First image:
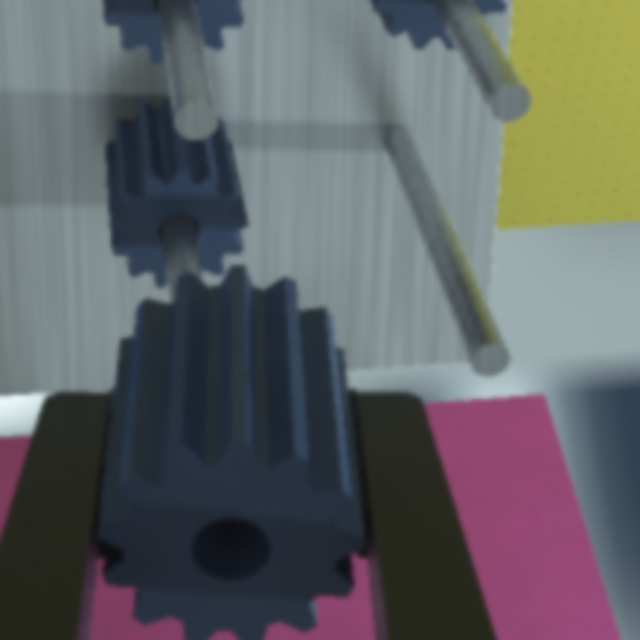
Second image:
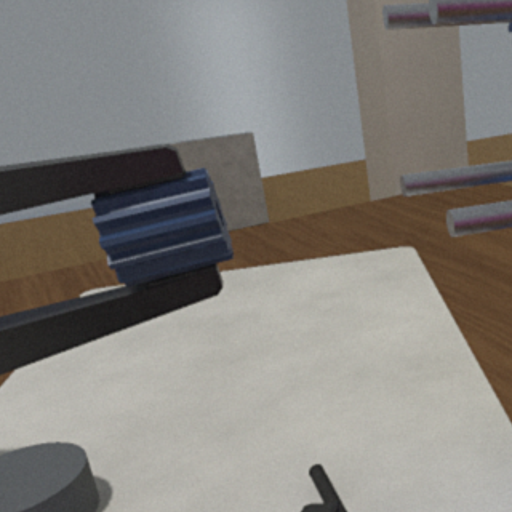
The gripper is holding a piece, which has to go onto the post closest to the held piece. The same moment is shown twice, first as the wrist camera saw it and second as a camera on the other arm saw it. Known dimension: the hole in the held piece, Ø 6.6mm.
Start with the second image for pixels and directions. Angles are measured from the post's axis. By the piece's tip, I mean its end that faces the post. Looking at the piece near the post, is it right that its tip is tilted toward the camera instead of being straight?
Yes
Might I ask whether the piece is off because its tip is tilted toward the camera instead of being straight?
Yes
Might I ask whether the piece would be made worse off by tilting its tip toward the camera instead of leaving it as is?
Yes
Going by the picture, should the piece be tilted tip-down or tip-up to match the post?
tip-down
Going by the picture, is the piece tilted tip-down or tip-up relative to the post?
tip-up
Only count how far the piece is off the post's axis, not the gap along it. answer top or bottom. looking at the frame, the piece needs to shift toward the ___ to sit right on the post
top
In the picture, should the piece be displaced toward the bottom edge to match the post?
No
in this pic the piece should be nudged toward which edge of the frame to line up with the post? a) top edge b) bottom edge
a
